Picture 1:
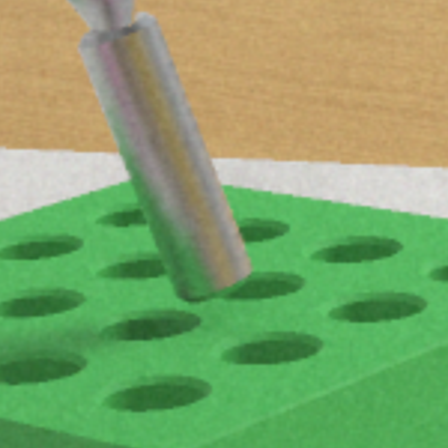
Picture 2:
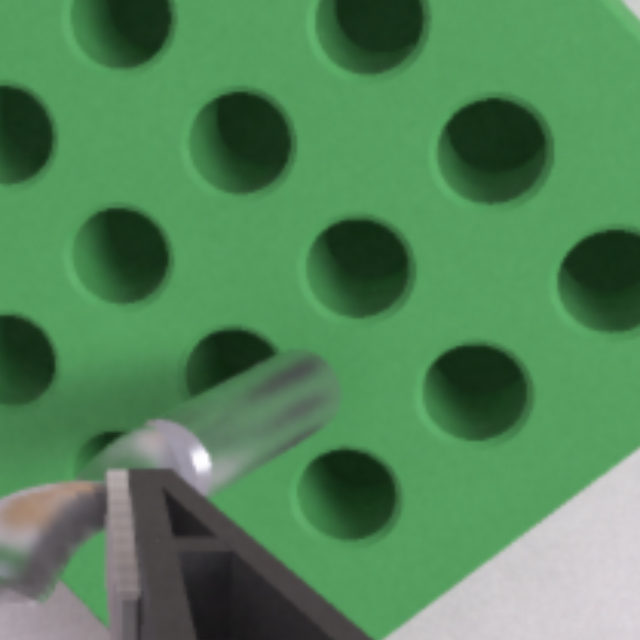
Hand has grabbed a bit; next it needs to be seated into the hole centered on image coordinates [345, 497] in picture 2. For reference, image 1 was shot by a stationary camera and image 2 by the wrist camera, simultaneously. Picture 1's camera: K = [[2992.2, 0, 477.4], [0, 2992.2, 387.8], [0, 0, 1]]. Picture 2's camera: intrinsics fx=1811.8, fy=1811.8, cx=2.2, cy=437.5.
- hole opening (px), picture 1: [267, 347]
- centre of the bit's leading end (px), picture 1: [217, 289]
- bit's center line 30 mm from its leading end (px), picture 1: [130, 66]
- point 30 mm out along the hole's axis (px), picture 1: [251, 105]
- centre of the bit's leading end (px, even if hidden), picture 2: [303, 389]
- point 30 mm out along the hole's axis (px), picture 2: [313, 596]
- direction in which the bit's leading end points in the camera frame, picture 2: [0.55, -0.26, 0.80]
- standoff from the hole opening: 0.37 cm
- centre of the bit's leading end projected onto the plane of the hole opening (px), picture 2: [308, 379]
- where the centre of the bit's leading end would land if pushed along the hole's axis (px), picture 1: [219, 317]
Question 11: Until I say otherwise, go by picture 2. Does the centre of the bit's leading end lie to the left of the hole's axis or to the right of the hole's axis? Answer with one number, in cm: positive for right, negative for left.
-0.92
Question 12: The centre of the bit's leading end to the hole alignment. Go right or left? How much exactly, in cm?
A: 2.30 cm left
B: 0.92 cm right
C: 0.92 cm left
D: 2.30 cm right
B
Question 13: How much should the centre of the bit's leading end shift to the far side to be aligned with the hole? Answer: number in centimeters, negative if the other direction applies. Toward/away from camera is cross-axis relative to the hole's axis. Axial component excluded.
1.26
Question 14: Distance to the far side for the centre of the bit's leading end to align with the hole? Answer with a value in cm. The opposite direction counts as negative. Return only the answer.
1.26
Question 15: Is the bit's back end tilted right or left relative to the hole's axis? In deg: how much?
left, 16°
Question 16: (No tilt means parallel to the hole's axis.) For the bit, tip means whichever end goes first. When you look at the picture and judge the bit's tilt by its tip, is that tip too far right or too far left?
The tip is too far right.
